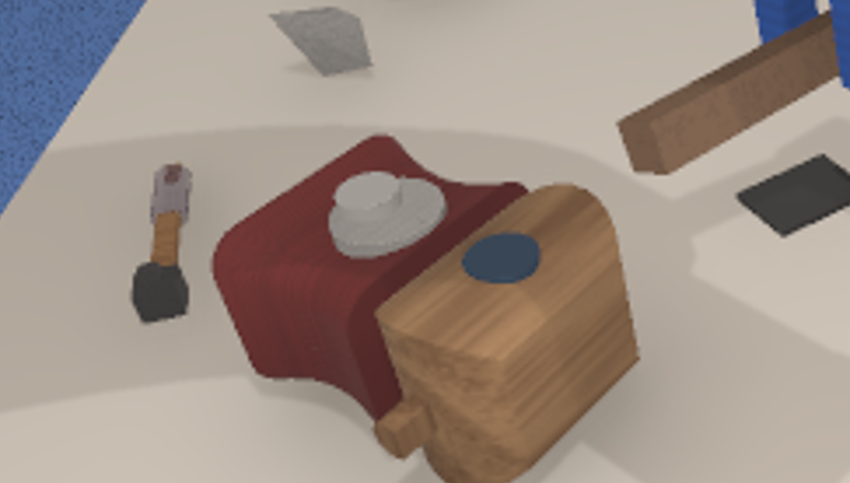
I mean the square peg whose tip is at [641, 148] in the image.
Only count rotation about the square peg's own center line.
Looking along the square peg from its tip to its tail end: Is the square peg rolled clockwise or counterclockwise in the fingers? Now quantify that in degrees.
18° counterclockwise
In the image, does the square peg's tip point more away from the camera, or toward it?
toward
